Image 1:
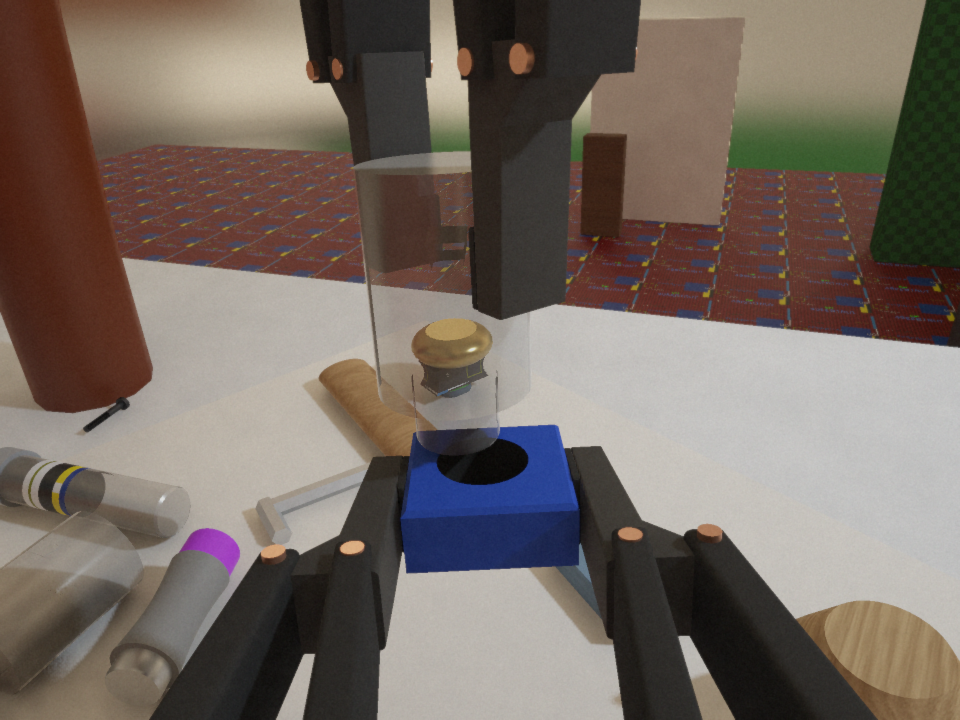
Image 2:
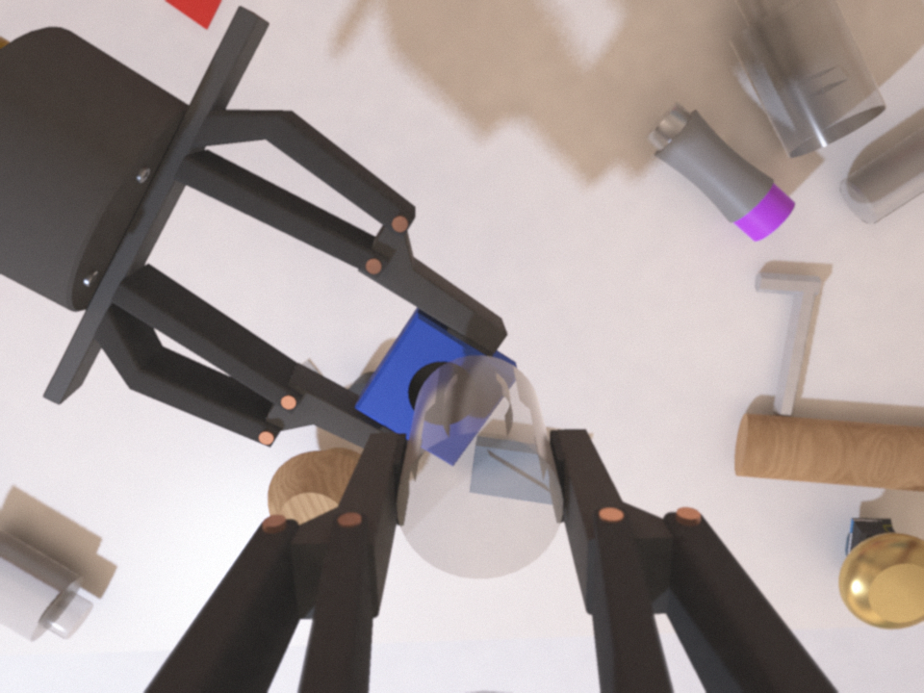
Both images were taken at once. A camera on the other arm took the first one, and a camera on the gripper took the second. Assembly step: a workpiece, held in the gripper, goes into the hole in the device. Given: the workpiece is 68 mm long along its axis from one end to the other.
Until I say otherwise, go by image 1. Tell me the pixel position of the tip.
x=458, y=435
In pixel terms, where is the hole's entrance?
x=482, y=459
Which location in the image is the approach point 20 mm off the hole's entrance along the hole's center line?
x=478, y=385
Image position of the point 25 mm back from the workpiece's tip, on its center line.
x=452, y=344
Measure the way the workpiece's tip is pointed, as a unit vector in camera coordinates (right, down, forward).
[0.05, 0.92, 0.38]
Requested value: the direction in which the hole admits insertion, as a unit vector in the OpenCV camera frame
[0.05, 0.92, 0.38]
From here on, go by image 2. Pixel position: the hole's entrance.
x=442, y=393
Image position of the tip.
x=477, y=397
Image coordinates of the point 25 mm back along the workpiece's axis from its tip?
x=477, y=429
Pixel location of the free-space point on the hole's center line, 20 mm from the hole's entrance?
x=439, y=418
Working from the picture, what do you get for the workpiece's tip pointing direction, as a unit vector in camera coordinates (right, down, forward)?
[0.01, -0.30, 0.95]
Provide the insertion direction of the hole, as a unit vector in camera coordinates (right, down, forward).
[0.01, -0.30, 0.95]
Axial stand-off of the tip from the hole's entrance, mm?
1.9 mm
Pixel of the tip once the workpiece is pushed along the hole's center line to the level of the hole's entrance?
x=477, y=395
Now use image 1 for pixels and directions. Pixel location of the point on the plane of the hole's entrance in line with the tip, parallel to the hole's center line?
x=458, y=441
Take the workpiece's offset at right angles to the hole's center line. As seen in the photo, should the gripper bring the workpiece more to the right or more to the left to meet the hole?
It should bring it more to the right.
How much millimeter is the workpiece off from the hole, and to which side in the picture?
5.7 mm to the left
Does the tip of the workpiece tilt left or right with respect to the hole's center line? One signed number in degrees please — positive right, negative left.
0
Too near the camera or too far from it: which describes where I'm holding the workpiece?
Too far from it.
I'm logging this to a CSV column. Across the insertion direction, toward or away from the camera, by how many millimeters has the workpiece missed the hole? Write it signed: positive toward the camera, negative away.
-9.9
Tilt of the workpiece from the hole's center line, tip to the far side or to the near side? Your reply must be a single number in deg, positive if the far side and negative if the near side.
0
